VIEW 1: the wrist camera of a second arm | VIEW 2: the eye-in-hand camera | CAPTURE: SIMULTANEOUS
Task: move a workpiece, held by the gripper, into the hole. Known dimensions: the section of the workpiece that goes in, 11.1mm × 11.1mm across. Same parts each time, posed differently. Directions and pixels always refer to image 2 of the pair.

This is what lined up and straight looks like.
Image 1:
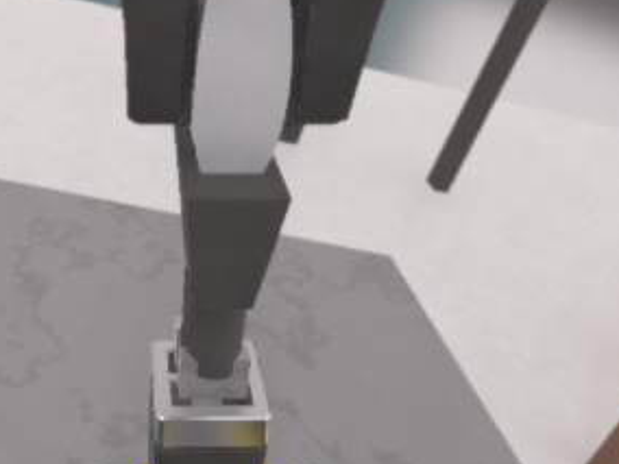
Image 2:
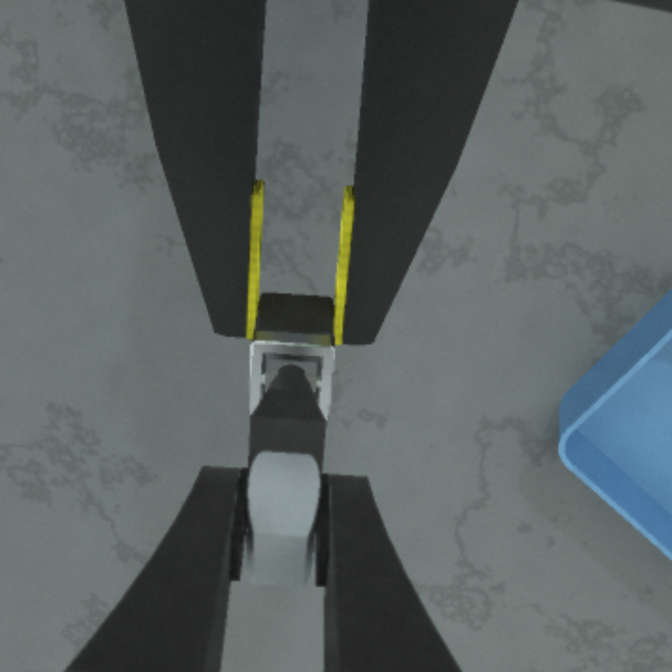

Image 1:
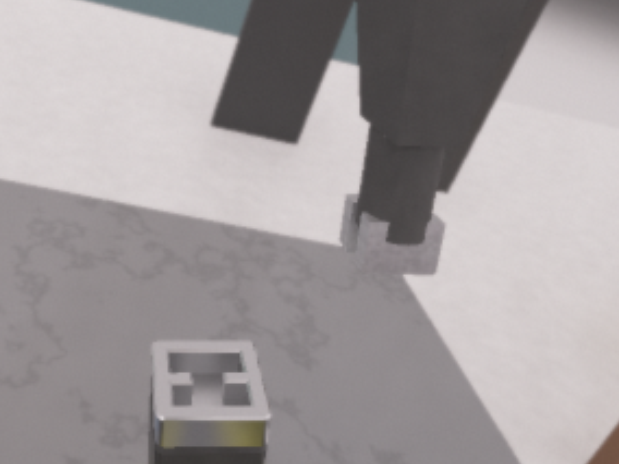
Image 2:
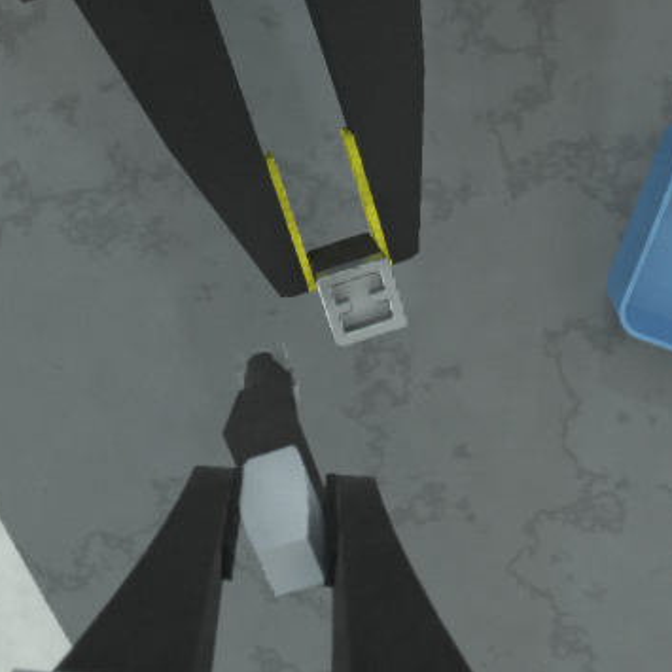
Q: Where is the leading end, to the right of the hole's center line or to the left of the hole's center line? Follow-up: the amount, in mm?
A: Left, 25.6 mm
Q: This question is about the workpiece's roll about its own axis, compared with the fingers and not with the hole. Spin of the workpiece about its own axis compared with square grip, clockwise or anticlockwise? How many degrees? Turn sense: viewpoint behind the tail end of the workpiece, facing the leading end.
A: Anticlockwise, 21.6°

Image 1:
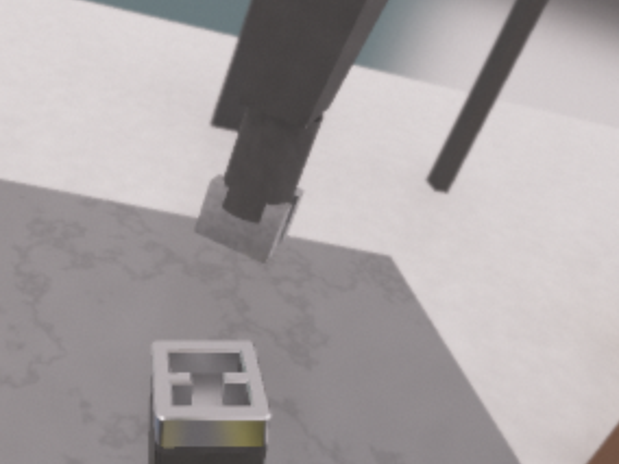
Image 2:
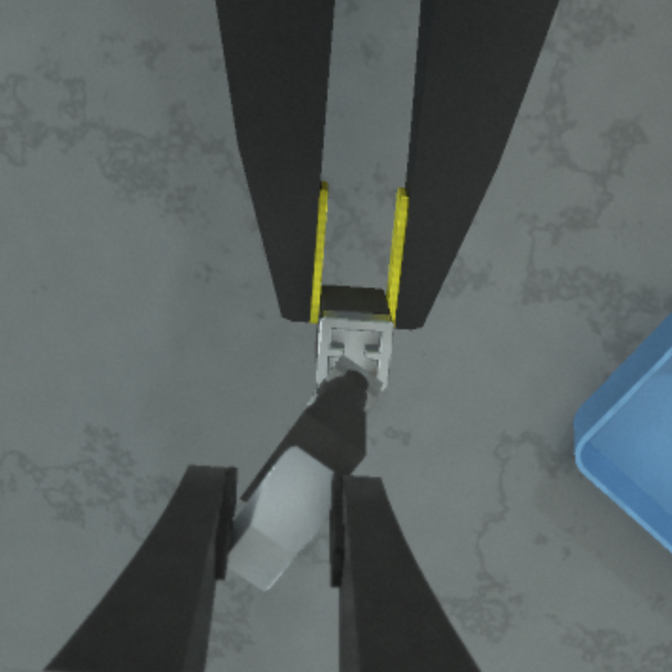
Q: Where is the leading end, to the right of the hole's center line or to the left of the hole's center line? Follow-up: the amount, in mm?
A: Left, 1.9 mm
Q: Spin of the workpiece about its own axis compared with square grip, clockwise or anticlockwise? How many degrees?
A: Clockwise, 28.1°
